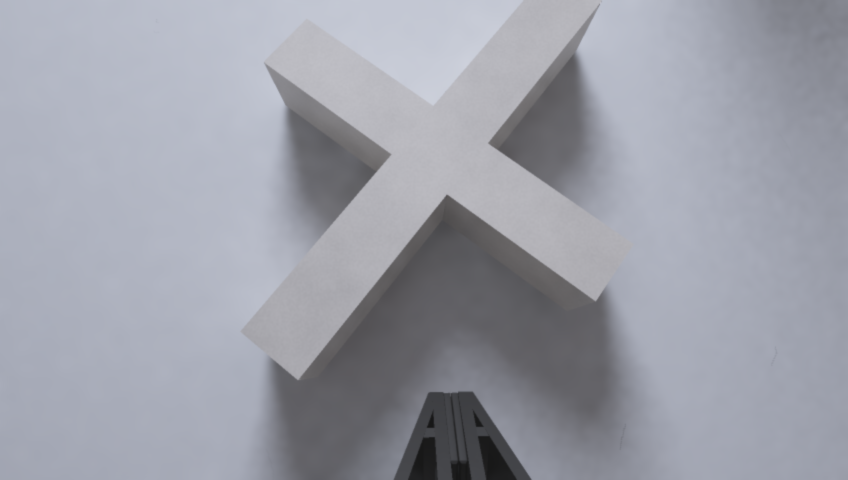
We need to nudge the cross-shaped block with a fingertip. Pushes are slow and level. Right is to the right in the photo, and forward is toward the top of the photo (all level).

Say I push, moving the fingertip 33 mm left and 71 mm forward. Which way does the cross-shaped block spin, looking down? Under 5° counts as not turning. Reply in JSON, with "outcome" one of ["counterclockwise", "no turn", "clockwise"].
{"outcome": "clockwise"}
